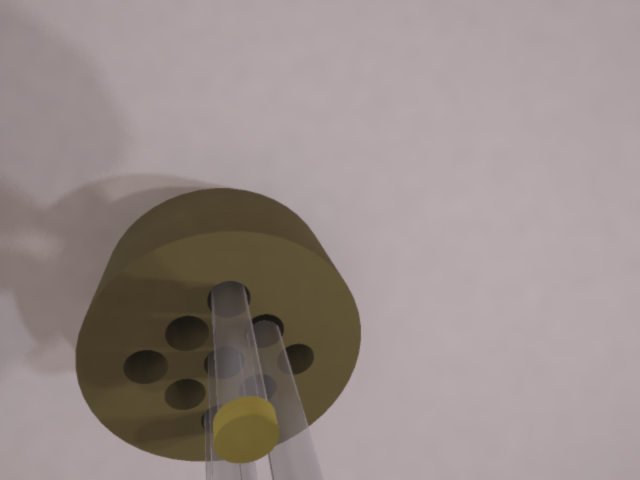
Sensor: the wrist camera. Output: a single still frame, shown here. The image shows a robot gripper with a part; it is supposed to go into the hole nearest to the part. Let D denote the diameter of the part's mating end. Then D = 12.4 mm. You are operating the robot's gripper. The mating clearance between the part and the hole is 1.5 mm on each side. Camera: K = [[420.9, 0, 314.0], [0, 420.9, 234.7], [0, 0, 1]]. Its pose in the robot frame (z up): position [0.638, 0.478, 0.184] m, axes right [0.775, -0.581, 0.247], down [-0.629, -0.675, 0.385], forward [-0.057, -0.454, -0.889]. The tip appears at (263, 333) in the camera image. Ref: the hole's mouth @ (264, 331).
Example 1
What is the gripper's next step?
It's lined up and straight, so slide it straight in.
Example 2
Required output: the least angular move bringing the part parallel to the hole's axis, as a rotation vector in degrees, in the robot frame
[0, 0, 0]
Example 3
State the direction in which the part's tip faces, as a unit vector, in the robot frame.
[0.00, 0.00, -1.00]
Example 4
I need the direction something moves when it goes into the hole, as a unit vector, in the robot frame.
[0.00, 0.00, -1.00]
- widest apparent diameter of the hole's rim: 41 px
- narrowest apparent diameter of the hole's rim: 33 px
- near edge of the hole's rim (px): (260, 314)
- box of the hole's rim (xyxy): [244, 314, 284, 347]
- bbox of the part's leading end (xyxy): [248, 320, 277, 345]
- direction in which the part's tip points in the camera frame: [-0.25, -0.38, 0.89]
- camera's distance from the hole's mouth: 16.5 cm
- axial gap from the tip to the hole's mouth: 0.0002 m
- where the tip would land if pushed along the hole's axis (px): (263, 332)
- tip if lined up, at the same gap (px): (264, 331)
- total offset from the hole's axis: 0.0008 m
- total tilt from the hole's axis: 0.1°
